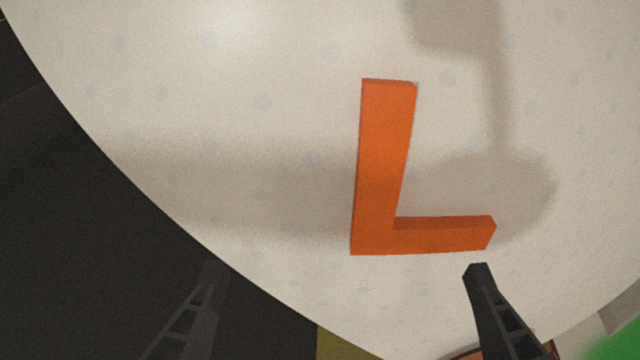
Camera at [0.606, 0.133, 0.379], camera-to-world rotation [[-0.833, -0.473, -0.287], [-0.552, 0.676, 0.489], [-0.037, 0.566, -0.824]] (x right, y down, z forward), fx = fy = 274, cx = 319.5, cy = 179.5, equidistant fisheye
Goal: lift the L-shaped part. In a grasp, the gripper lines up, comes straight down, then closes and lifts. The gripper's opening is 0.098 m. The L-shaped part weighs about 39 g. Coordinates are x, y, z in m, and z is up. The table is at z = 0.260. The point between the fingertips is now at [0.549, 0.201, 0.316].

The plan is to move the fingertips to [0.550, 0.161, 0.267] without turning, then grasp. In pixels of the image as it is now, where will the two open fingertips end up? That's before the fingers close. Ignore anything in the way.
[290, 138] and [486, 146]

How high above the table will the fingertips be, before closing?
0.007 m

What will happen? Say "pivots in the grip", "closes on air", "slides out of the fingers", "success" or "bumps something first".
success

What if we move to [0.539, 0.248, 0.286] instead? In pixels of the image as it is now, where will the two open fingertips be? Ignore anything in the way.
[232, 271] and [396, 277]

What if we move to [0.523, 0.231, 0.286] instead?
[266, 268] and [433, 269]
